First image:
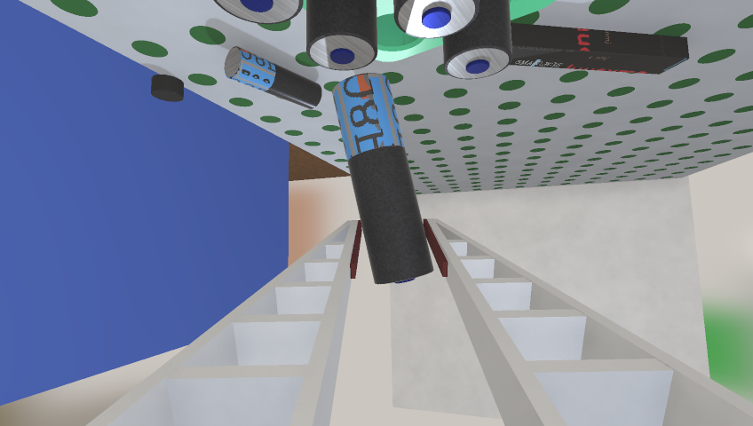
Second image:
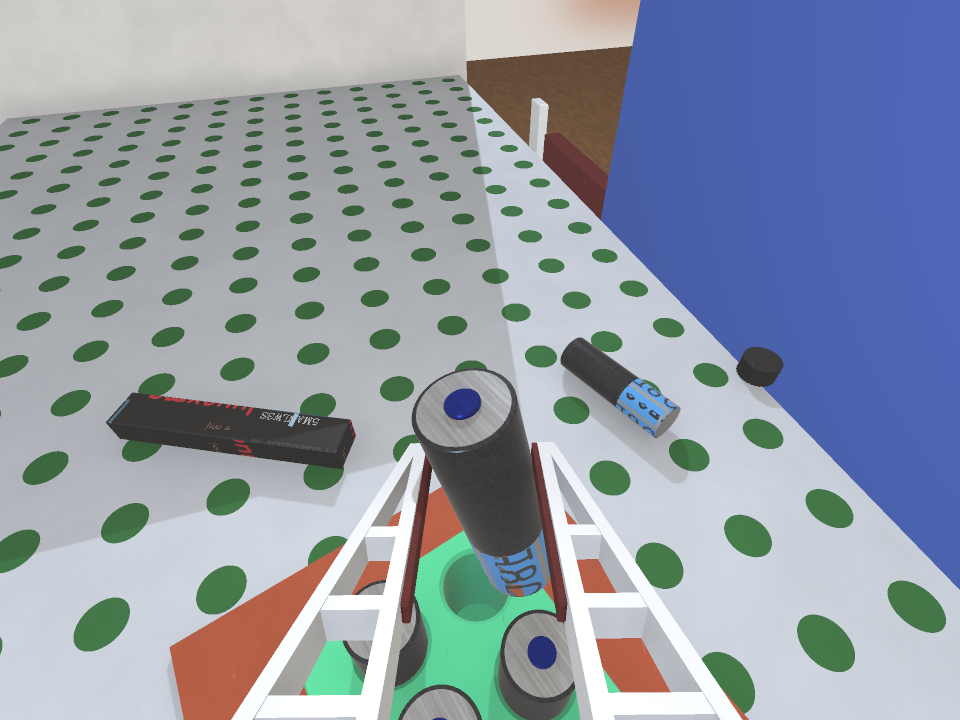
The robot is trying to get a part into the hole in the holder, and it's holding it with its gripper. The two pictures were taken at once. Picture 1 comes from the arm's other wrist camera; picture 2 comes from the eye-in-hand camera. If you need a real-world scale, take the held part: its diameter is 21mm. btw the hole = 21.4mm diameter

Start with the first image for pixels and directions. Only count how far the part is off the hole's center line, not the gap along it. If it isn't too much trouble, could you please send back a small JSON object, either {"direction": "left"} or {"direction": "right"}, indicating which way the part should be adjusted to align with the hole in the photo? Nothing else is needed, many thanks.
{"direction": "right"}
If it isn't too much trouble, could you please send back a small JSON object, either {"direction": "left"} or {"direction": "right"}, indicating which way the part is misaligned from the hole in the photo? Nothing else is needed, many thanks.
{"direction": "left"}
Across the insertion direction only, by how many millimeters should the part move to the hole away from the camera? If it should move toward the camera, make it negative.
+0.9 mm
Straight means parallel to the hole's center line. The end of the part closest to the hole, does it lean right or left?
It leans left.
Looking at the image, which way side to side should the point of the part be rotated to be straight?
Right
